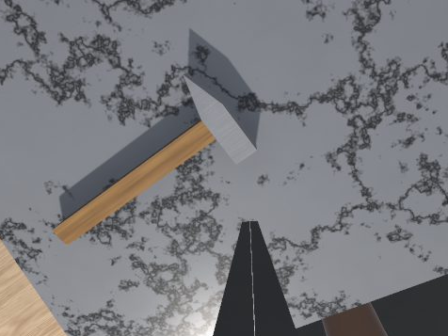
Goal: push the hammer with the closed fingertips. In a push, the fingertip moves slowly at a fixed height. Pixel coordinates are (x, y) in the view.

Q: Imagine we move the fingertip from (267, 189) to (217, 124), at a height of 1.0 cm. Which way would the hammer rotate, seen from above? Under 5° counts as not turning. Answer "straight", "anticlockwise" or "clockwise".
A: anticlockwise
